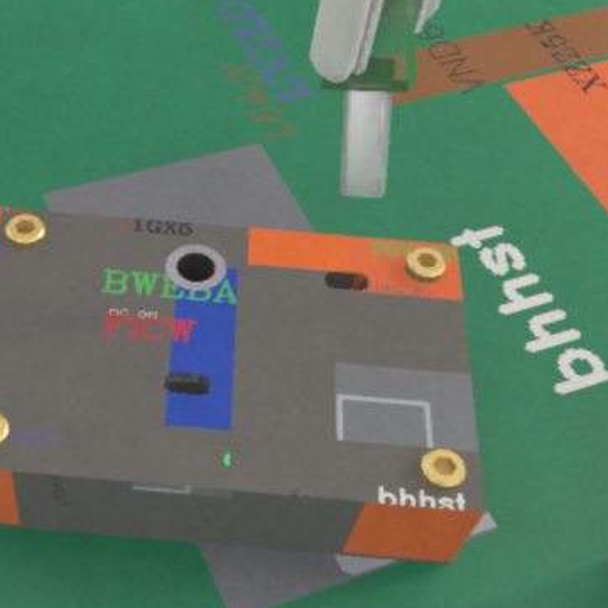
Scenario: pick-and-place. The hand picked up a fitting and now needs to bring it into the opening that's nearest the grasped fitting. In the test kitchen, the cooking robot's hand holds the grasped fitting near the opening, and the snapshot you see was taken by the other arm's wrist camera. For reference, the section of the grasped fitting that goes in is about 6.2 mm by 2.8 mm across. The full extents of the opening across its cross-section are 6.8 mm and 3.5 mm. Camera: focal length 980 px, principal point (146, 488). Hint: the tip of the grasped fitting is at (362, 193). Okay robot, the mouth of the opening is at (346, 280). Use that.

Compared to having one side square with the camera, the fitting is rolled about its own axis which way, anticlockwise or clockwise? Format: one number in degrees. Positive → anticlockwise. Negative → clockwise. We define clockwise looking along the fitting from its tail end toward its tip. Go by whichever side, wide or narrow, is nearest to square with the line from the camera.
-12
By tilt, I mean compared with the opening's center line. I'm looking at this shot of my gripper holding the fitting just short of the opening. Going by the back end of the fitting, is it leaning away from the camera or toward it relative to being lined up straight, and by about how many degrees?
Away from the camera, 22°
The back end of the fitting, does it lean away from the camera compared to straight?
Yes
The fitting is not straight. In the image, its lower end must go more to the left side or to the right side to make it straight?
left
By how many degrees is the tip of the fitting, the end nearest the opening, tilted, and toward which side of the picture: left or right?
13° to the right
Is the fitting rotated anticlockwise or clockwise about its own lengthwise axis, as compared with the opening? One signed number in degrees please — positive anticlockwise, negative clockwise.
-18
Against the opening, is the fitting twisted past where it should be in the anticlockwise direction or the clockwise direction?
clockwise
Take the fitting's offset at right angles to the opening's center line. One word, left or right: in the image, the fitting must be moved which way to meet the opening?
right
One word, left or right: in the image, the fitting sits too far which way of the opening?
left
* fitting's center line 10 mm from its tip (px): (366, 118)
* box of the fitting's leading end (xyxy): [339, 189, 384, 197]
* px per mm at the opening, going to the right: 6.6
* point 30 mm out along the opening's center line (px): (397, 116)
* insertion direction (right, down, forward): [-0.03, 0.50, 0.86]
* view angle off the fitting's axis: 71°
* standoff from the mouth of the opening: 17.1 mm
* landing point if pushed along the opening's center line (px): (336, 279)
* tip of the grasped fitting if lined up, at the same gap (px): (373, 194)
